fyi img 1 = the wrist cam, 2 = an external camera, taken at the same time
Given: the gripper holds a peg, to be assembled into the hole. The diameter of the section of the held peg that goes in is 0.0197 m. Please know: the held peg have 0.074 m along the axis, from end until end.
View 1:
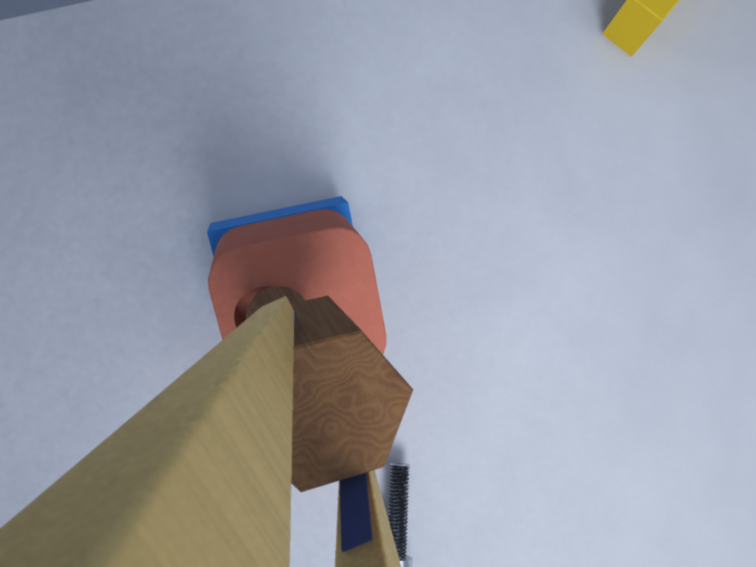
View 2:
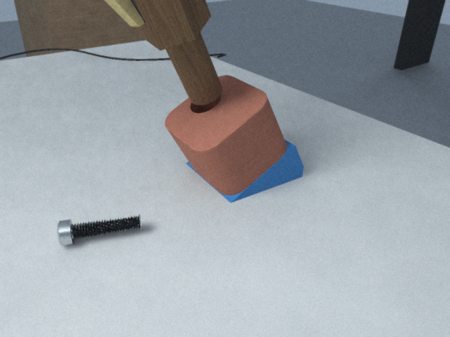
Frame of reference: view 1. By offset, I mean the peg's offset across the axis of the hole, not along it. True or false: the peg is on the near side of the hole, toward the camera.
True
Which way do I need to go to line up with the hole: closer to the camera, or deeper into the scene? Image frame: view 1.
Deeper into the scene.
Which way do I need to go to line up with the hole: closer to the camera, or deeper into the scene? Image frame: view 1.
Deeper into the scene.
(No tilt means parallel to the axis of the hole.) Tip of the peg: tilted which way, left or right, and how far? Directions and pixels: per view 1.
6.2° to the left
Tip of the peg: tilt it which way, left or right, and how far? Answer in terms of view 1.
6.2° to the right
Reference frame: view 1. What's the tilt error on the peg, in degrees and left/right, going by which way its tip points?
6.2° left
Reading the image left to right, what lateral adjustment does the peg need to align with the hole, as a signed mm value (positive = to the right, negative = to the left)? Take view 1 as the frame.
-3.7 mm
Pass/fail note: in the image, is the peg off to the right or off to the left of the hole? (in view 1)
Off to the right
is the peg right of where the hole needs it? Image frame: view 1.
yes
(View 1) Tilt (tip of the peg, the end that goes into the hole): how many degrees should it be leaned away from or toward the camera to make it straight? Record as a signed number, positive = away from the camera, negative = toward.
-2.5°
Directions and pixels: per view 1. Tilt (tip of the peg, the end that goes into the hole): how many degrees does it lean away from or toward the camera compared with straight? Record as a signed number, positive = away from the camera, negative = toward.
2.5°
